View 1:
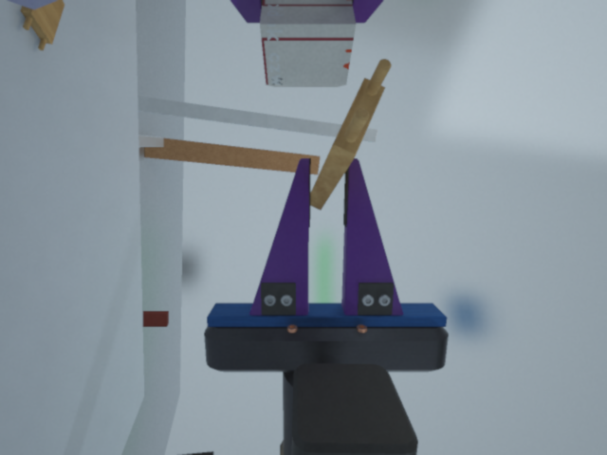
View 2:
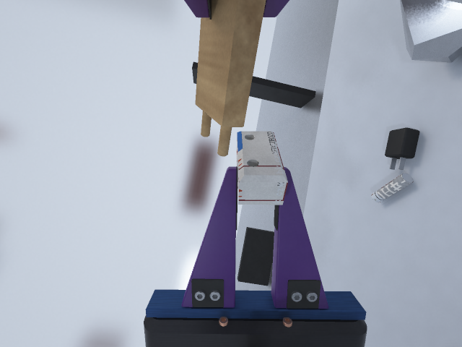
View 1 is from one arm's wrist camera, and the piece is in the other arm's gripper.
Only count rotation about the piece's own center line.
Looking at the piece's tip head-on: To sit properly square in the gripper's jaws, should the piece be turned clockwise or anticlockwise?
anticlockwise
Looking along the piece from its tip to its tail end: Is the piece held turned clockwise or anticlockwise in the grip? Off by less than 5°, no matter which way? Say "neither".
clockwise
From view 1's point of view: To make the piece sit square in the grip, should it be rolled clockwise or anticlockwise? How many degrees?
24.2° anticlockwise
